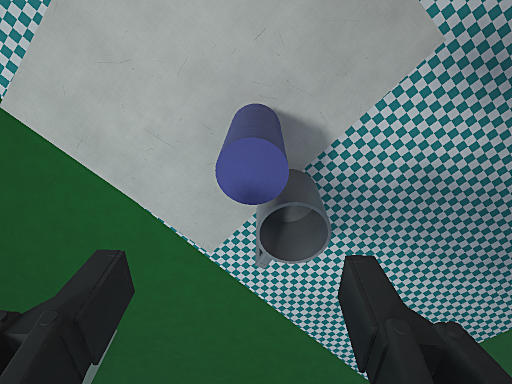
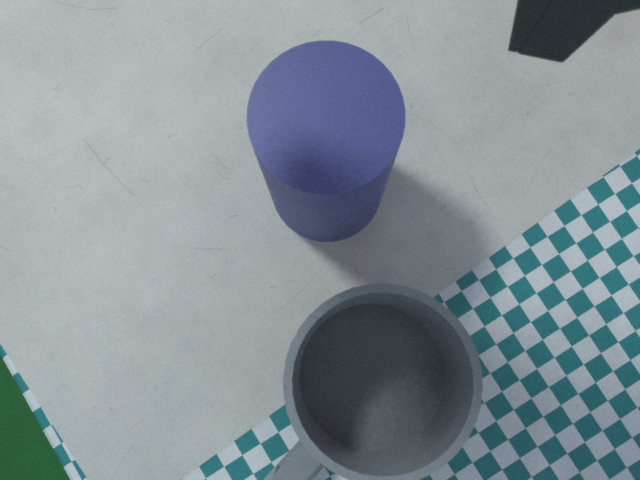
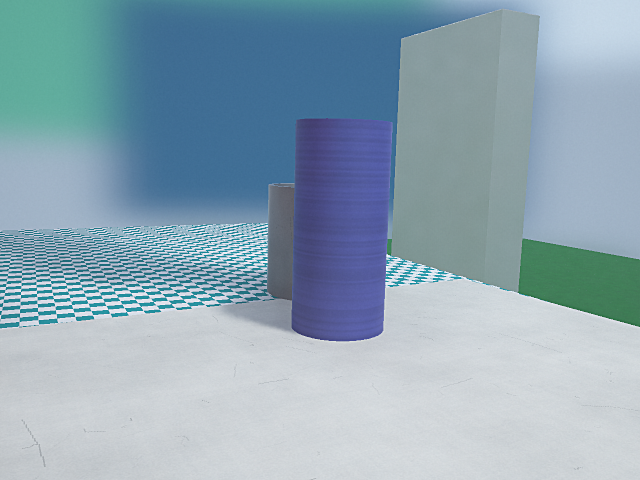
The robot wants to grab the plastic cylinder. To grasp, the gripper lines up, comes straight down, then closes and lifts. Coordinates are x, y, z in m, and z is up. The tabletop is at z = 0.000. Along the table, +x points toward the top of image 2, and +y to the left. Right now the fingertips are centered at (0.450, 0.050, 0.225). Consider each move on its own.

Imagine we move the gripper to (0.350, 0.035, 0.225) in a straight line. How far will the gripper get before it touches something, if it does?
All the way

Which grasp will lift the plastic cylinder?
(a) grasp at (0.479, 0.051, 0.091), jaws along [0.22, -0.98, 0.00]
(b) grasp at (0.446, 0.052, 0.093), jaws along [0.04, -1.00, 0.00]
(b)

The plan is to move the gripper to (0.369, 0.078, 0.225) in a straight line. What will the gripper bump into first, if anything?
Nothing
